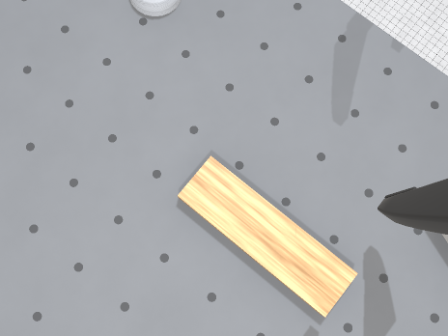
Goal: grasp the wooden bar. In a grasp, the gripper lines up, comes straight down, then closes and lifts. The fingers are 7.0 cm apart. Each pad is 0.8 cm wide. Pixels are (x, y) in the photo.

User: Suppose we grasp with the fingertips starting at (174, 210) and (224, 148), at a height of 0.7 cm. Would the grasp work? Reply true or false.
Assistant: true
